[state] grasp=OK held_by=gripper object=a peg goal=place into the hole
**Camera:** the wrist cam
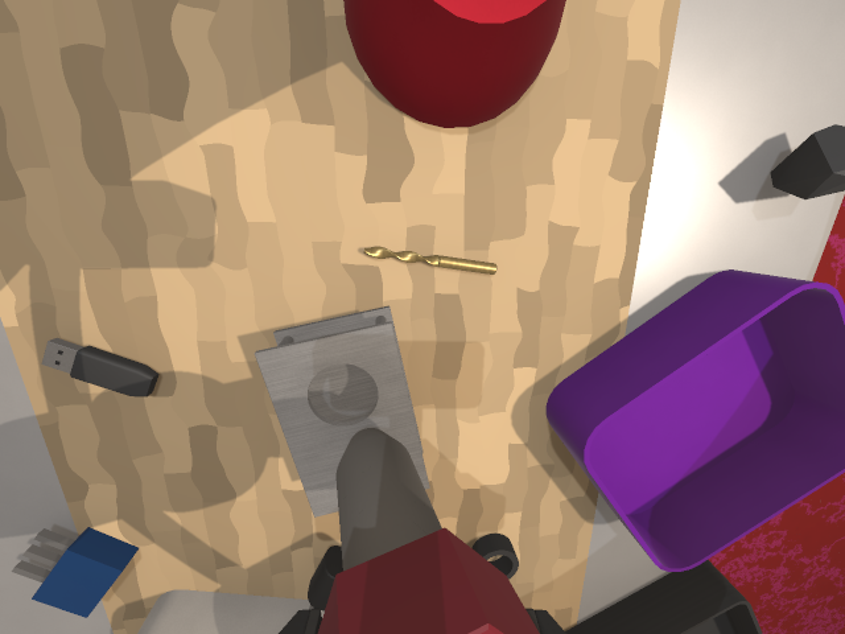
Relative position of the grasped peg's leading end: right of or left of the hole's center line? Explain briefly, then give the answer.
Leading end at [368, 446], hole at [343, 395]
Gap along the axis ≈ 5.4 mm
Pushed straight in, it lands at [369, 439]
Its miss has a component of 30.5 px right
Scale that way ≈ 2.35 px/mm
Offset = 30.5 / 2.35 = 13.0 mm
Answer: Right

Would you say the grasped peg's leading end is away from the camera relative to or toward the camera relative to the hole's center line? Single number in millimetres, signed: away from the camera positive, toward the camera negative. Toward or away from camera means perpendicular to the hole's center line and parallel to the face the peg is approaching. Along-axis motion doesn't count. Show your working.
Leading end at [368, 446], hole at [343, 395]
Gap along the axis ≈ 5.4 mm
Pushed straight in, it lands at [369, 439]
Its miss has a component of 41.6 px away from the camera
Scale that way ≈ 2.05 px/mm
Offset = 41.6 / 2.05 = 20.3 mm
Answer: 20.3

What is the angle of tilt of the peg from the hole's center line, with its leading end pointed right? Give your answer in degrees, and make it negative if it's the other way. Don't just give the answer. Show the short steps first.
Leading end at [368, 446]
50 mm back along its center line: [392, 540]
If it were straight, that would be at [363, 556]
The difference has a component of 26.3 px right
At about 3.46 px/mm, that's 26.3 / 3.46 = 7.6 mm
Its tail end leans asin(7.6 / 50) = 9° that way, so its leading end points left
Answer: -9

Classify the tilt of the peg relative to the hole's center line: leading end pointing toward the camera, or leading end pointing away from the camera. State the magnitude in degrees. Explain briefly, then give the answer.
Leading end at [368, 446]
50 mm back along its center line: [392, 540]
If it were straight, that would be at [363, 556]
The difference has a component of 14.2 px toward the camera
At about 2.73 px/mm, that's 14.2 / 2.73 = 5.2 mm
Its tail end leans asin(5.2 / 50) = 6° that way, so its leading end points away from the camera
Answer: 6° away
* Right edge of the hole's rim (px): [378, 398]
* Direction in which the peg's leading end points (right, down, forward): [-0.28, -0.19, 0.94]
